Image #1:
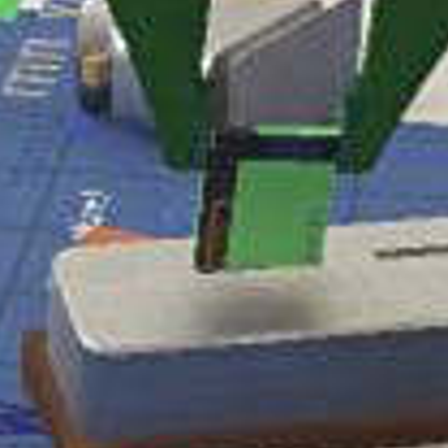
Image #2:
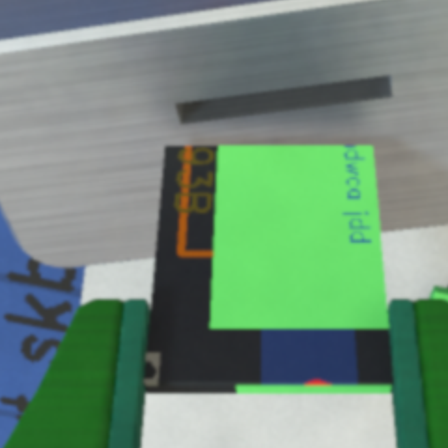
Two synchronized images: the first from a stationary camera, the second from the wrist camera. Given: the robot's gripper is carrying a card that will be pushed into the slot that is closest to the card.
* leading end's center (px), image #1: (255, 265)
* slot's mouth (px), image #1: (260, 264)
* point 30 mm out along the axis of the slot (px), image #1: (275, 126)
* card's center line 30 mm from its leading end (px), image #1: (273, 139)
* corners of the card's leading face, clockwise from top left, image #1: (191, 260), (318, 261), (320, 269), (192, 268)
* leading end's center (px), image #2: (268, 150)
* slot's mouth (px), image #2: (283, 100)
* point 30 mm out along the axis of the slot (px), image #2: (287, 287)
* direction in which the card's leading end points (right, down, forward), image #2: [0.00, -0.84, 0.55]
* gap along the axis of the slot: 3.1 mm
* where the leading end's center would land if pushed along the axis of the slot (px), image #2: (268, 134)
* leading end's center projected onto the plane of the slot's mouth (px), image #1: (254, 278)
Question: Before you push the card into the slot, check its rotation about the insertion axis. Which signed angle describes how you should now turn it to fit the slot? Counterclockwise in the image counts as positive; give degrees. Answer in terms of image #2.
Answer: +9°
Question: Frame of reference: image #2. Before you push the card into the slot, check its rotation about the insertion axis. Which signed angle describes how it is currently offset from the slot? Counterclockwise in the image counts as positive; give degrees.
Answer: -9°
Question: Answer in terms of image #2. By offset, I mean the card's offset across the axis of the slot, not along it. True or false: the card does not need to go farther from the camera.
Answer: True
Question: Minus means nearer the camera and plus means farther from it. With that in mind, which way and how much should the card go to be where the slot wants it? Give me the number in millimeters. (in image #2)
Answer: -4.7 mm
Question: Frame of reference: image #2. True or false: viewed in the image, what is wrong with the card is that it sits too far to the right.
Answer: False
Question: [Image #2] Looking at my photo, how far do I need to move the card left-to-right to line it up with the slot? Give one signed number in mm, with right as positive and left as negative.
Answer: +1.7 mm
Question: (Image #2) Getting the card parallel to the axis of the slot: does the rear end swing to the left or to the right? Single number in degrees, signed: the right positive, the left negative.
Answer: 0
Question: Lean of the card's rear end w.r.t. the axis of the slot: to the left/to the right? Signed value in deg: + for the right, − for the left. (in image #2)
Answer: 0
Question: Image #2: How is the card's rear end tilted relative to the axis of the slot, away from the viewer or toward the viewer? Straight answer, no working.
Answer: away
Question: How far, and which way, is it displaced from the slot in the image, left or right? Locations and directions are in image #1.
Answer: 0.8 mm left
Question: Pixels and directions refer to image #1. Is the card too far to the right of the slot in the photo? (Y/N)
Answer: N
